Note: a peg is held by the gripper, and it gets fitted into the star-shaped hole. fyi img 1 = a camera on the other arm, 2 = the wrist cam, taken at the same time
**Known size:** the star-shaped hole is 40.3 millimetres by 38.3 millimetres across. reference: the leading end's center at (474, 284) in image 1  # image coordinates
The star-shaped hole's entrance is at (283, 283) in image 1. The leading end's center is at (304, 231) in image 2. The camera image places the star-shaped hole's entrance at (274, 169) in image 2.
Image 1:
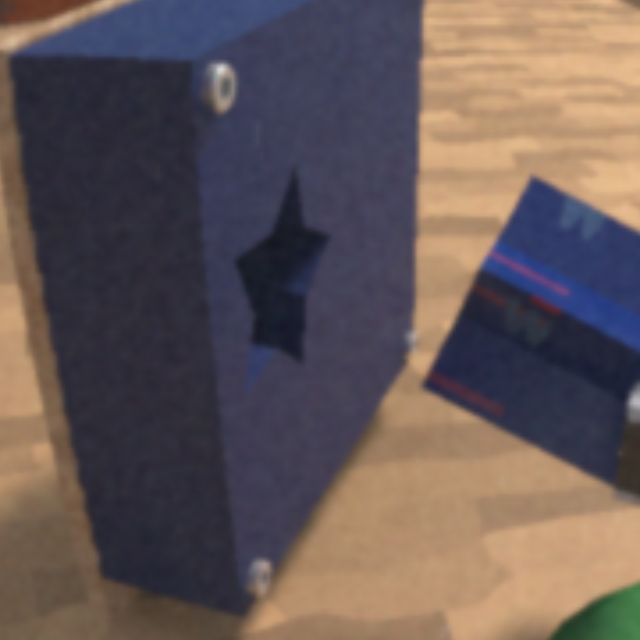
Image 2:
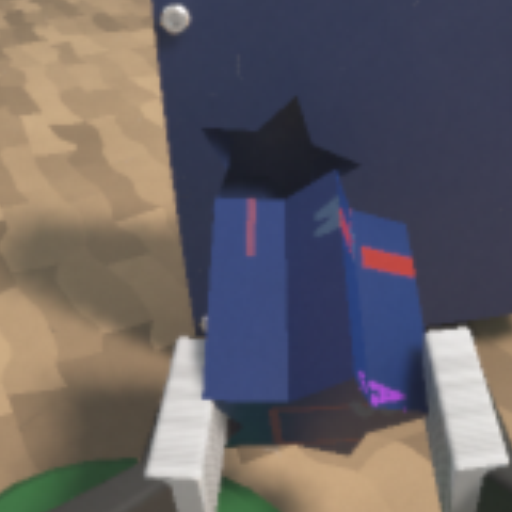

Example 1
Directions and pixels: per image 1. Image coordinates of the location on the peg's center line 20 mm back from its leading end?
(580, 339)

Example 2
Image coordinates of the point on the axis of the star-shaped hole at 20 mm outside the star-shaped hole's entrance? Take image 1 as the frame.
(394, 301)

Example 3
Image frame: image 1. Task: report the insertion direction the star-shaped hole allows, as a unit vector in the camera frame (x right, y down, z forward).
[-0.96, -0.21, 0.18]

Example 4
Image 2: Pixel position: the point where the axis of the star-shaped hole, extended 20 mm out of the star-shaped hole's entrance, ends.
(271, 211)

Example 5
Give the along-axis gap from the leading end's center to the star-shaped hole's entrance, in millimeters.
31.7

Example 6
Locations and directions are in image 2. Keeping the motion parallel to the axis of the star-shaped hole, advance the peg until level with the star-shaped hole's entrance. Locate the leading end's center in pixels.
(304, 161)

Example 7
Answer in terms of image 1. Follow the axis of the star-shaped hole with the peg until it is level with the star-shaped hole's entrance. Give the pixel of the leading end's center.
(300, 256)

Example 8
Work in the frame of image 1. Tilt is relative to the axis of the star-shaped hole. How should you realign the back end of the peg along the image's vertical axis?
Tilt it up

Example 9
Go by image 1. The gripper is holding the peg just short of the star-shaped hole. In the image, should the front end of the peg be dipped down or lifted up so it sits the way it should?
down

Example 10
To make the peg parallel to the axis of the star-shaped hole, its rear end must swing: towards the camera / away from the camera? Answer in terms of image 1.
Towards

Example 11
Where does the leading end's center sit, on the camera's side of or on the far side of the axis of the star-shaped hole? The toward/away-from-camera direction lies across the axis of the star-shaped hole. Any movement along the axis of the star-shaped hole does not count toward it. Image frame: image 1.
Far side

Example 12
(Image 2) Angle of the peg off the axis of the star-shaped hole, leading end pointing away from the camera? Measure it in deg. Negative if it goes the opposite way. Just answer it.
-20

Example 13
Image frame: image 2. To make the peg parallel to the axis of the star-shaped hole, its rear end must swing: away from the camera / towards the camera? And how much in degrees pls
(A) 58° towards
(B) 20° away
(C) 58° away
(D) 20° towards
D
